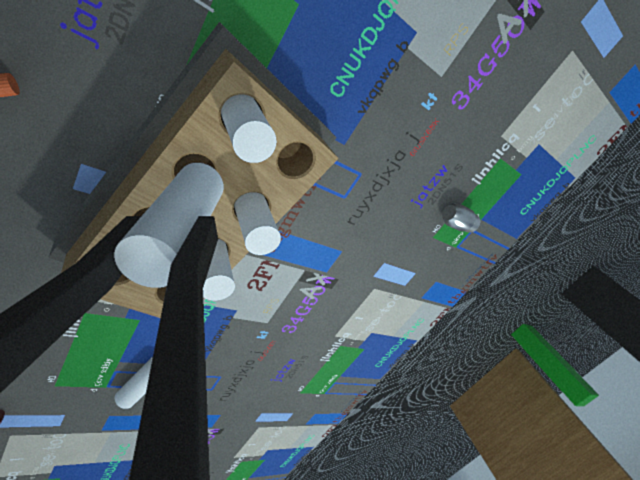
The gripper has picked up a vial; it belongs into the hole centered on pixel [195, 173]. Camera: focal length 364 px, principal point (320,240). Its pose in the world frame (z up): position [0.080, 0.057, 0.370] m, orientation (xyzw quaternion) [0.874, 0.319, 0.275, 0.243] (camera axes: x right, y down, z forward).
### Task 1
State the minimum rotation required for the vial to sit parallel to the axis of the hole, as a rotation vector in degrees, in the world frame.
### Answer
[-9, 18, 0]

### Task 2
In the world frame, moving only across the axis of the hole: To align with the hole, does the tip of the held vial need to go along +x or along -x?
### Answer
+x

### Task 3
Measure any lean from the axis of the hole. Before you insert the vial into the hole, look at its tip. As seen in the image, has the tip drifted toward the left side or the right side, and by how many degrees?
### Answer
The right side, 19.2 degrees

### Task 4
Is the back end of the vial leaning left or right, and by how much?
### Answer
Left, 19.2°

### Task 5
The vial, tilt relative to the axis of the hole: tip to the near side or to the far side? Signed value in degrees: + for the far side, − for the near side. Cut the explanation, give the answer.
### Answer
6.1

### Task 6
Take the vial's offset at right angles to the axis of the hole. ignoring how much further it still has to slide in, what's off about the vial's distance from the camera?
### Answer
it's too close

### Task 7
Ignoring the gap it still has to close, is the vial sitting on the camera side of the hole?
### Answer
Yes

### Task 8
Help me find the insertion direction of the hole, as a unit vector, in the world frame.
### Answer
[0.00, 0.00, -1.00]

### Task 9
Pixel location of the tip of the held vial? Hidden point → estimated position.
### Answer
(201,183)

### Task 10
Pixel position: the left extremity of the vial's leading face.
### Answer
(181,182)

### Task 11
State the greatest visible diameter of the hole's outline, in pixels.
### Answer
42 px

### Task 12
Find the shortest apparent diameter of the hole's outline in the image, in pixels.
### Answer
36 px

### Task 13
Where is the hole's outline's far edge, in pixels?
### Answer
(198,190)

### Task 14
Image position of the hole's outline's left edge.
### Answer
(174,175)

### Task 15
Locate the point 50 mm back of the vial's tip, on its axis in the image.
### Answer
(159,246)

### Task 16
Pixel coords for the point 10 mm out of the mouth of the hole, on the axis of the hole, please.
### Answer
(196,182)

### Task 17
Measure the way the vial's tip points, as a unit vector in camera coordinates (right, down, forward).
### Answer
[0.00, -0.54, 0.84]

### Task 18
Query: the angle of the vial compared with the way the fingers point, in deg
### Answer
0.0 degrees

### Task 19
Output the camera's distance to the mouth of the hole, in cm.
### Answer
21.0 cm

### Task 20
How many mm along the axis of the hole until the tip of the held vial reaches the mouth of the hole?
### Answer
38.4 mm

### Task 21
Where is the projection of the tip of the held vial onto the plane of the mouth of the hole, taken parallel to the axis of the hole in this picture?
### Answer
(195,146)

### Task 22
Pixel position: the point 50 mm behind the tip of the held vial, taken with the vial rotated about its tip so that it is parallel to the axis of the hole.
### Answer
(214,255)

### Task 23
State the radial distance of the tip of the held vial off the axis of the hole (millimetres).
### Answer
15.1 mm
